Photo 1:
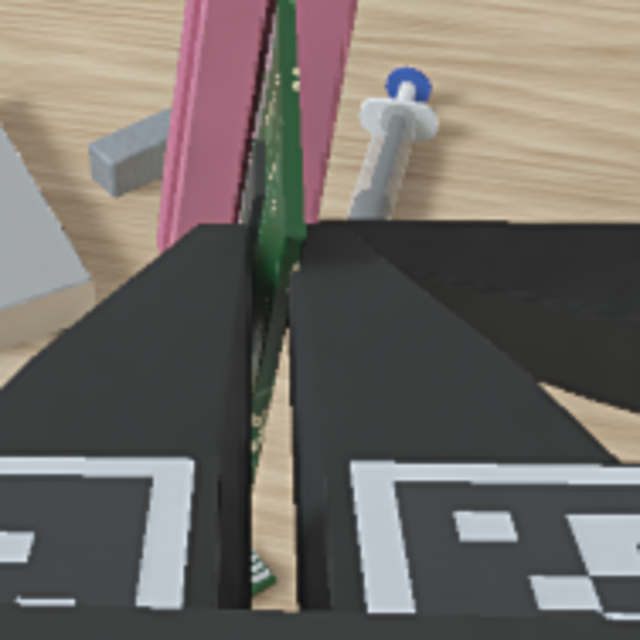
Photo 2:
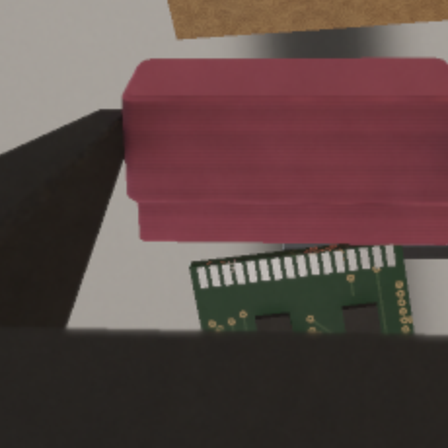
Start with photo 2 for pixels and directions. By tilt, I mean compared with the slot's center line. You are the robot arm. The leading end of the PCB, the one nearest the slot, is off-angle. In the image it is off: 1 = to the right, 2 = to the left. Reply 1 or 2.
2
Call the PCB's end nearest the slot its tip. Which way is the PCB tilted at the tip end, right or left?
Left
